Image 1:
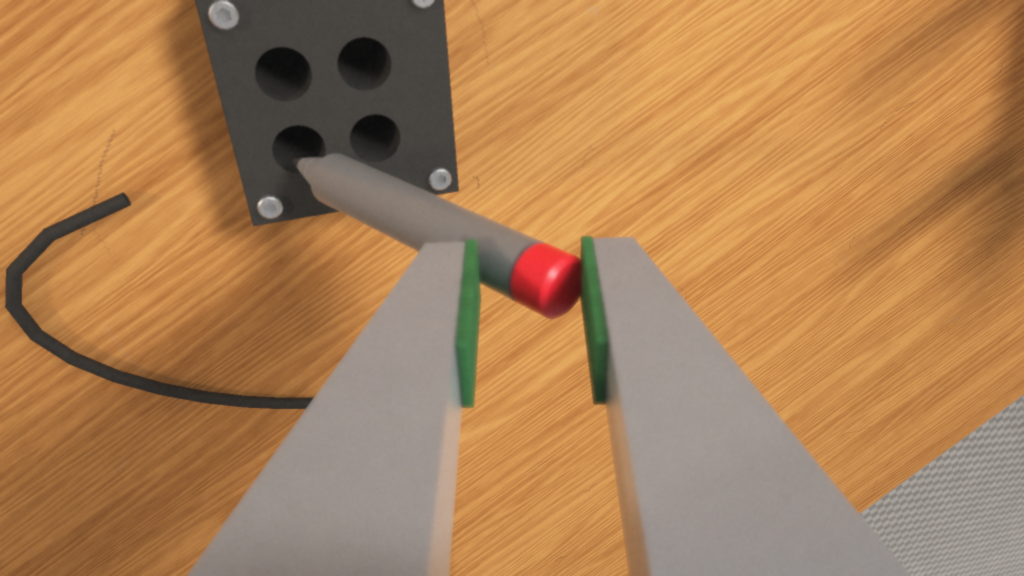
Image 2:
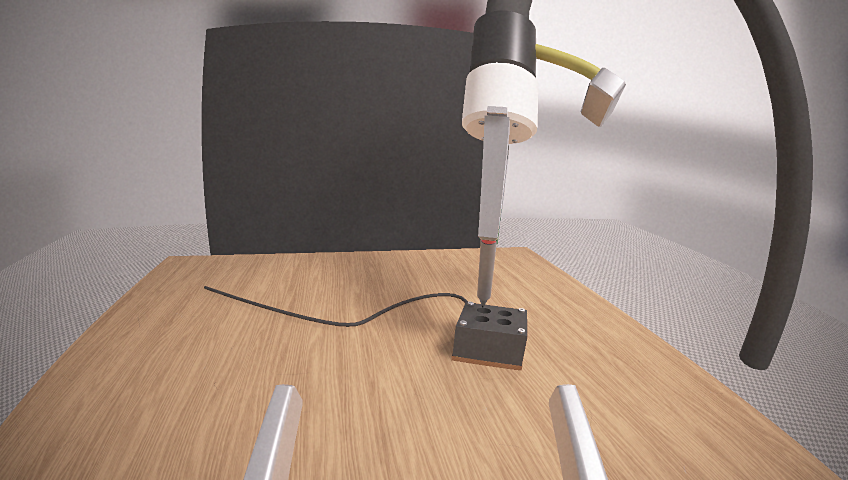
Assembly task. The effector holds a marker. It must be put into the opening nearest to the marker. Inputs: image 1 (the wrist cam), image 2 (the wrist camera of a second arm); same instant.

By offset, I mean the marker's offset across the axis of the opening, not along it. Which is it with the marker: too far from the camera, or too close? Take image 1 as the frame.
Too far from the camera, 2 mm.
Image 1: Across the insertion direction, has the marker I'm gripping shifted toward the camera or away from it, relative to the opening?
It has shifted away from the camera.
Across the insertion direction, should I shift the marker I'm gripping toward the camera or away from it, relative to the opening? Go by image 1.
I should shift it toward the camera.
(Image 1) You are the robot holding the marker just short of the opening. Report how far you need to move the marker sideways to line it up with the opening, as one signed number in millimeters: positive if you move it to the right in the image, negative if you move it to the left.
+2 mm
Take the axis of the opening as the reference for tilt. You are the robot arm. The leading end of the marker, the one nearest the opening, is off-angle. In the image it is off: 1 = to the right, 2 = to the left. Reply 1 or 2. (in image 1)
2
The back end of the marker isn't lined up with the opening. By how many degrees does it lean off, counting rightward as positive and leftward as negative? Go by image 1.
+29°
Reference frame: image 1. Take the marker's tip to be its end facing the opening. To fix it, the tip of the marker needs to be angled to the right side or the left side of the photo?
It needs to be angled to the right side.
